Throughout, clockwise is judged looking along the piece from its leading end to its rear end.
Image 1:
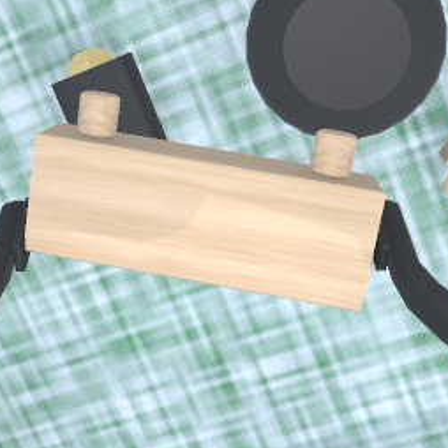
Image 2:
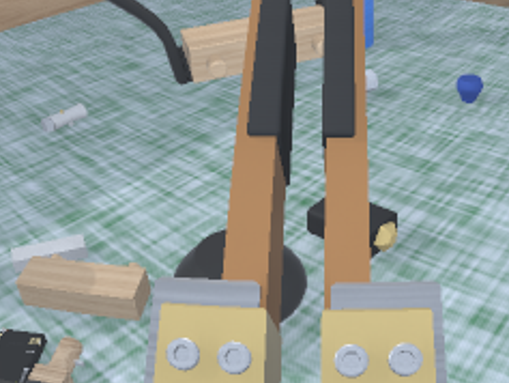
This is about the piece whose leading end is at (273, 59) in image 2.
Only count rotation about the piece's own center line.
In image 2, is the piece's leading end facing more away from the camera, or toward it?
Toward
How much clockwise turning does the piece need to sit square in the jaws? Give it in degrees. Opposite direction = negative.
-5
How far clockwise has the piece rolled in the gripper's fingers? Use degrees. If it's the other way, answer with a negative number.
5
